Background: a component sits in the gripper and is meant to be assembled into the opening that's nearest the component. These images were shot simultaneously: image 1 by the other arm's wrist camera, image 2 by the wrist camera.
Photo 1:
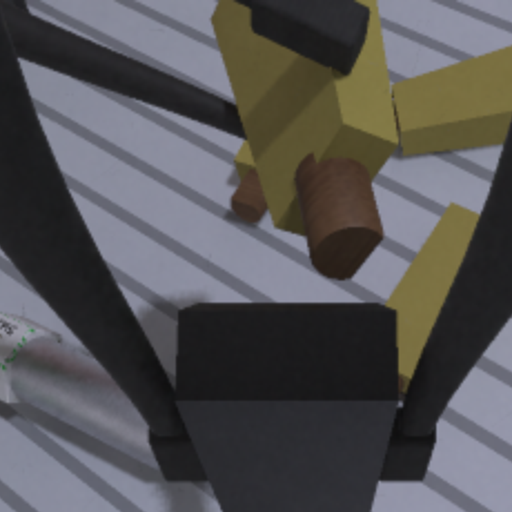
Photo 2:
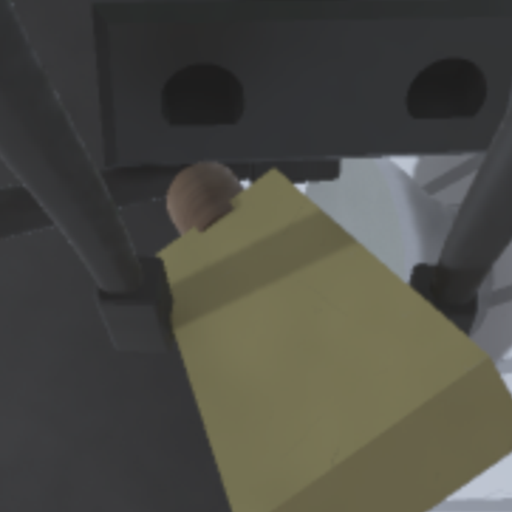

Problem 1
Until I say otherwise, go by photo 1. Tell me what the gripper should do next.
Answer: Swing the component's back end 9° to the right and 12° nearer to the camera, pivoting on its tip. Roll it 31° clockwise, as seen from its back end. Shift the component 8.2 mm to the left and 1.4 mm further from the camera. Then guide it straight in.
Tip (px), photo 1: (349, 254)
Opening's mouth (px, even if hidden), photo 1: (299, 347)
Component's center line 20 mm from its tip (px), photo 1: (329, 166)
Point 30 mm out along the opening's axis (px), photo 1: (300, 184)
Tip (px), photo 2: (203, 196)
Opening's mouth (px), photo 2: (202, 102)
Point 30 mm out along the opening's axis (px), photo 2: (220, 206)
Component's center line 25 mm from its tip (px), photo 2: (250, 268)
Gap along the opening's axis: 16.0 mm
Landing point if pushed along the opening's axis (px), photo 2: (195, 143)
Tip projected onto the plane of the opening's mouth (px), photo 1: (350, 343)
